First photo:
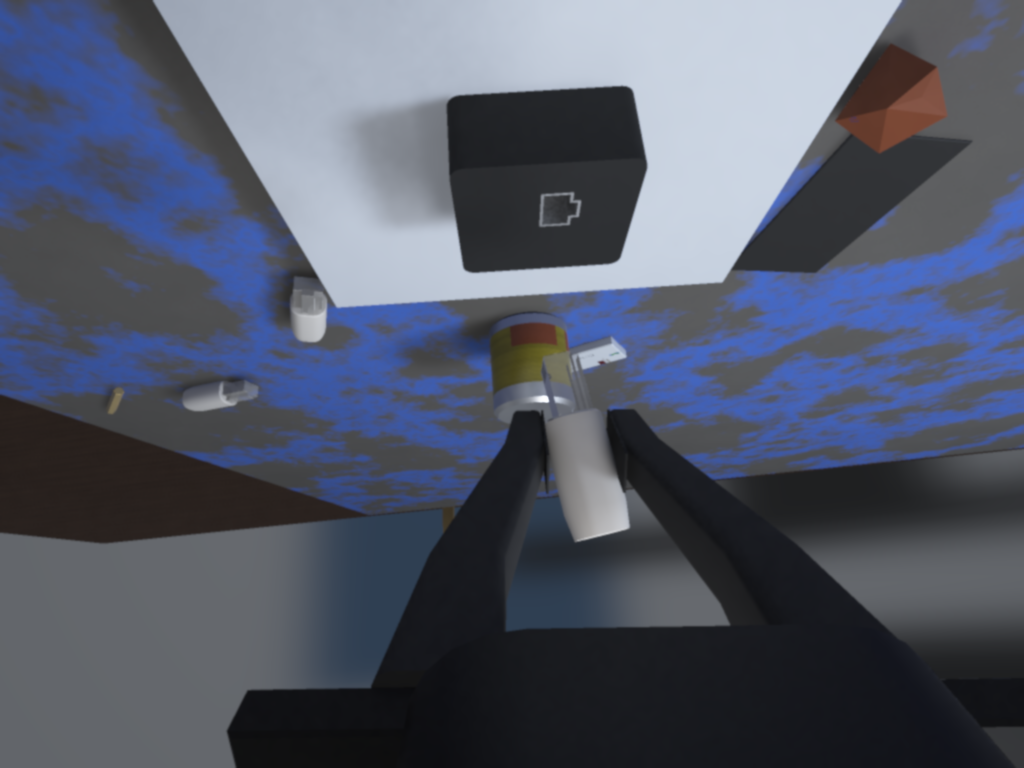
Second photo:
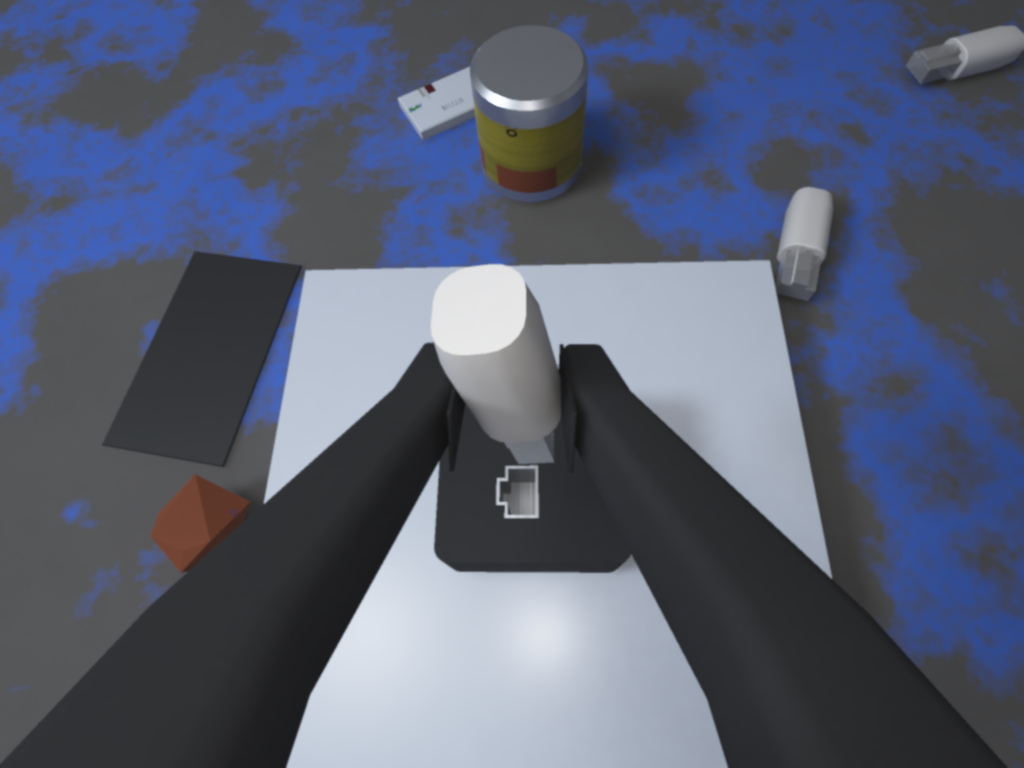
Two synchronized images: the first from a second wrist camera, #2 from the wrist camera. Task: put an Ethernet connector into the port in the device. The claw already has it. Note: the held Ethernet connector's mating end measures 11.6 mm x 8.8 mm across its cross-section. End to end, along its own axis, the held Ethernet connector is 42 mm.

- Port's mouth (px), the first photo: (556, 210)
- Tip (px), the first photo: (554, 361)
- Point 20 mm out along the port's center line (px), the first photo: (563, 273)
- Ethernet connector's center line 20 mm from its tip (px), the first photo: (576, 439)
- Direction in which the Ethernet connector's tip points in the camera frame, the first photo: [-0.23, -0.93, 0.29]
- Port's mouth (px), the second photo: (521, 491)
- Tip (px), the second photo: (536, 434)
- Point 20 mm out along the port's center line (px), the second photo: (518, 471)
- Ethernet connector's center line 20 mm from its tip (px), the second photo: (514, 387)
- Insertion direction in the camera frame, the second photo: [0.05, 0.39, 0.92]
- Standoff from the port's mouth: 0.0439 m
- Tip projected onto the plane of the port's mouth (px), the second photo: (539, 488)
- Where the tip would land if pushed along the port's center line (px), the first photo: (539, 212)
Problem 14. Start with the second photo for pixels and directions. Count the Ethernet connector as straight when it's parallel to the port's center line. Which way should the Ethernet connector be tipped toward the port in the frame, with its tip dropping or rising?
rising
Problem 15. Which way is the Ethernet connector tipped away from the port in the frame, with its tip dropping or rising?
dropping
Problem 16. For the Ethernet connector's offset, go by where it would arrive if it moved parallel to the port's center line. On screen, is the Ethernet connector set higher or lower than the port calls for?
higher
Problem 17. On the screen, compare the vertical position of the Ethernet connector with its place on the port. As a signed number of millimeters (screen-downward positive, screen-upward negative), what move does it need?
+0.7 mm
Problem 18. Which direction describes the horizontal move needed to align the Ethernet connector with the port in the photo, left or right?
Left
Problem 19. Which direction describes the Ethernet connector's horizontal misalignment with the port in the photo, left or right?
Right
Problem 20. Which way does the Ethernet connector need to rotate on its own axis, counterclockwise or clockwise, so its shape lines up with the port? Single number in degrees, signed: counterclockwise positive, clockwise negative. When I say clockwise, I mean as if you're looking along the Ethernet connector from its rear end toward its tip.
0
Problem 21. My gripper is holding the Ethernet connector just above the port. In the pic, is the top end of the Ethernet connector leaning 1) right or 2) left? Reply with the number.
2
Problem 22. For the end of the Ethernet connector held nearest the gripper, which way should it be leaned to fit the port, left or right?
right
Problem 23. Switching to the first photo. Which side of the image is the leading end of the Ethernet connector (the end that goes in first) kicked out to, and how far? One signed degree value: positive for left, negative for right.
9°
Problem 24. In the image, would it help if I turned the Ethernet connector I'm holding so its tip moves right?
Yes
